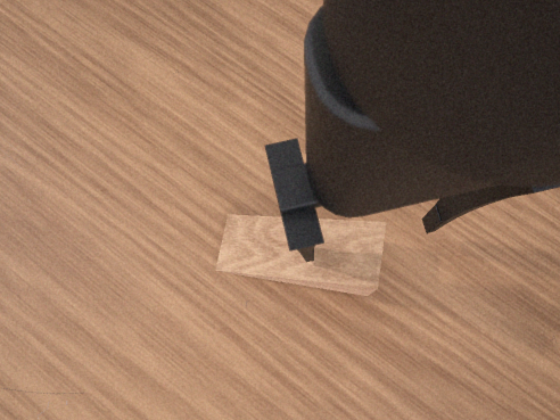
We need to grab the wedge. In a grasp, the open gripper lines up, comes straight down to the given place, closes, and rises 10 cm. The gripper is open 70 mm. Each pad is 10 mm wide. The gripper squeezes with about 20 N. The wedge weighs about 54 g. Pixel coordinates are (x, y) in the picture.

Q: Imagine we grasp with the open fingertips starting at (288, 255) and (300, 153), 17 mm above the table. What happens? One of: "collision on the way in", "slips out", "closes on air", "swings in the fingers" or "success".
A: collision on the way in
